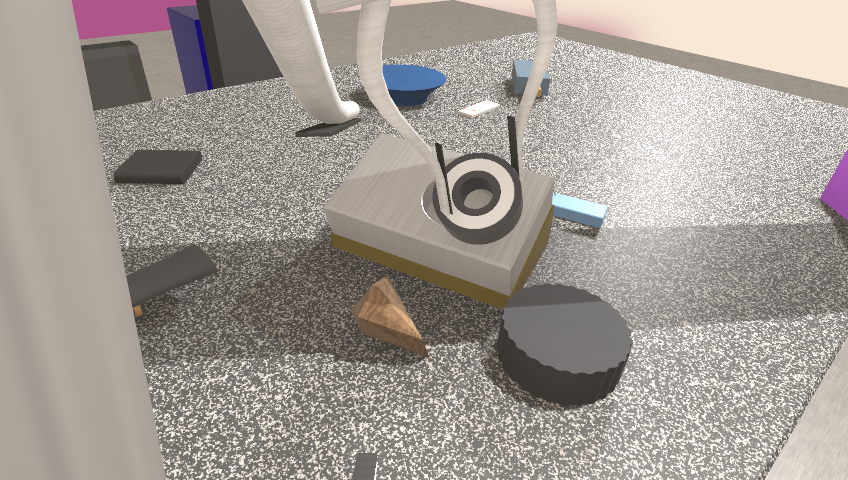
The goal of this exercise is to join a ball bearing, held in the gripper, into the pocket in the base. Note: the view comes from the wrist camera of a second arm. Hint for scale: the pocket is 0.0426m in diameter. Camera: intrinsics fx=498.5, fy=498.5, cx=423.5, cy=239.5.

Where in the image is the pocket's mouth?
x=460, y=197

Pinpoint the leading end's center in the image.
x=479, y=204

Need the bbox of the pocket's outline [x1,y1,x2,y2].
[422, 170, 498, 227]

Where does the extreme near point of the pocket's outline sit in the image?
x=461, y=227

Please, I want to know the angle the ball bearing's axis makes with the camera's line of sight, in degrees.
22.4 deg

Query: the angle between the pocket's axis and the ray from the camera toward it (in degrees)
42.4 deg

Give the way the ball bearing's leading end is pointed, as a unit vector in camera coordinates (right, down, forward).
[0.23, 0.29, 0.93]

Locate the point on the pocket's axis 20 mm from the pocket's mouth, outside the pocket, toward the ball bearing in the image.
x=457, y=171

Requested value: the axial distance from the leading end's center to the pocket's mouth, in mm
20.6 mm

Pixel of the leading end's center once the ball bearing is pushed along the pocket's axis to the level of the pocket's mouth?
x=481, y=229

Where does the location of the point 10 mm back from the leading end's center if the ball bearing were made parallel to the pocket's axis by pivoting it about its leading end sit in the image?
x=479, y=190

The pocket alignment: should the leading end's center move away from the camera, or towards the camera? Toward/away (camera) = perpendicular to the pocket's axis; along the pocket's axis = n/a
Away

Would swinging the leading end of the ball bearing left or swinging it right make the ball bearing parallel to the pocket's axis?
Left

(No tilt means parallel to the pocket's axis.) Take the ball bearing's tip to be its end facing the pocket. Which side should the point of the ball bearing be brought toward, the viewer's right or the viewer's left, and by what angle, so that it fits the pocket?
The viewer's left, 6.7°

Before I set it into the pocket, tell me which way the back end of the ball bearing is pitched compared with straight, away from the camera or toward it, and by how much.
Toward the camera by 19.7°

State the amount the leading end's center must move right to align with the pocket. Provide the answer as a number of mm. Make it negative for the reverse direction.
-10.1
